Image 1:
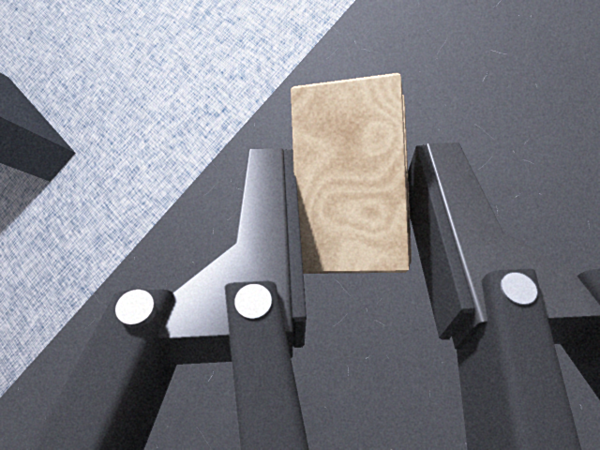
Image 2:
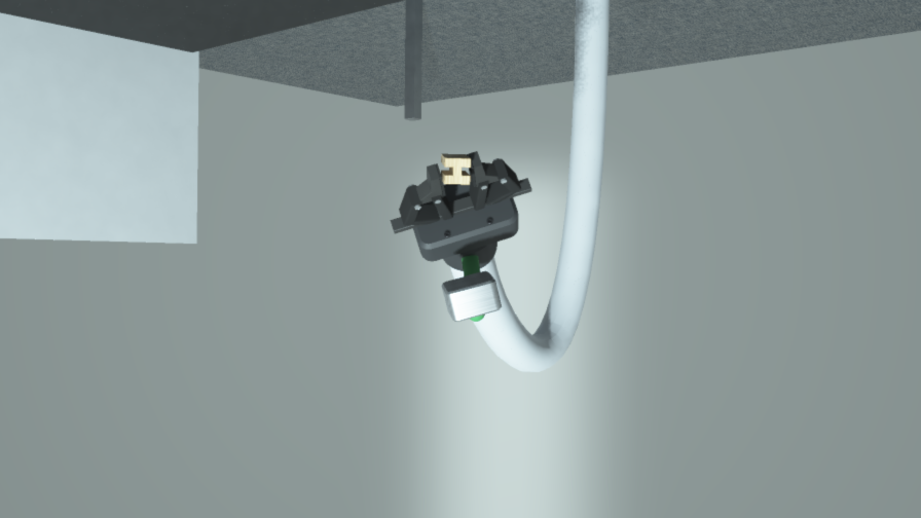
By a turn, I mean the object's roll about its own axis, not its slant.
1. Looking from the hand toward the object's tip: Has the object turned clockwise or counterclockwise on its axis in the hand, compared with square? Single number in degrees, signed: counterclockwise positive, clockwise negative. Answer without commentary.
18.3
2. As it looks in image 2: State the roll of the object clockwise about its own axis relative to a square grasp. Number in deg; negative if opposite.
18.3
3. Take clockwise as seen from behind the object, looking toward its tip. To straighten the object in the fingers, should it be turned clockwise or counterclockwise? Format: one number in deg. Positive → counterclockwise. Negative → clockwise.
-18.3
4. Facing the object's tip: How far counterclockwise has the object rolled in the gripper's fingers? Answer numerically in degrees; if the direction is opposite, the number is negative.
-18.3
